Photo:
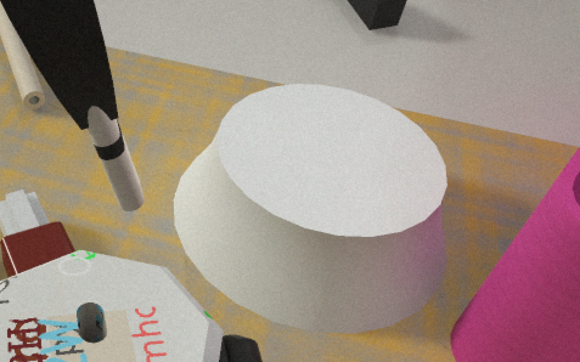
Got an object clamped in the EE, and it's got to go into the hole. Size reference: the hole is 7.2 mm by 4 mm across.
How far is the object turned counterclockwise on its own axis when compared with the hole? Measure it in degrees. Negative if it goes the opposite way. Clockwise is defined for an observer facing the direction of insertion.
-1

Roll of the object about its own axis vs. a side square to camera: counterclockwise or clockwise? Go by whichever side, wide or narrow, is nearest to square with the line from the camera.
clockwise

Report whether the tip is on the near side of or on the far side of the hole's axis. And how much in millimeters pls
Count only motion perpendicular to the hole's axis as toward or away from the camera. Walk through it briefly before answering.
Tip at (130, 193), hole at (91, 322)
Gap along the axis ≈ 23.6 mm
Pushed straight in, it lands at (120, 321)
Its miss has a component of 2.1 px to the far side
Scale that way ≈ 5.62 px/mm
Offset = 2.1 / 5.62 = 0.4 mm
So: 0.4 mm to the far side

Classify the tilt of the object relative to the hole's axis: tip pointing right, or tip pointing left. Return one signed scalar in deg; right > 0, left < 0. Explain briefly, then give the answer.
Tip at (130, 193)
20 mm back along its center line: (75, 54)
If it were straight, that would be at (141, 41)
The difference has a component of 65.5 px left
At about 10.0 px/mm, that's 65.5 / 10.0 = 6.6 mm
Its tail end leans asin(6.6 / 20) = 19° that way, so its tip points right
So: +19

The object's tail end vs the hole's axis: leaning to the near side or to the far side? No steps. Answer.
near side

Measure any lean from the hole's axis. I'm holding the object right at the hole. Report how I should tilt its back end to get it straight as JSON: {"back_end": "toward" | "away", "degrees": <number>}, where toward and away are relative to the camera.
{"back_end": "away", "degrees": 4}
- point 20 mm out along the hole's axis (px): (94, 216)
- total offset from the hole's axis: 4.1 mm
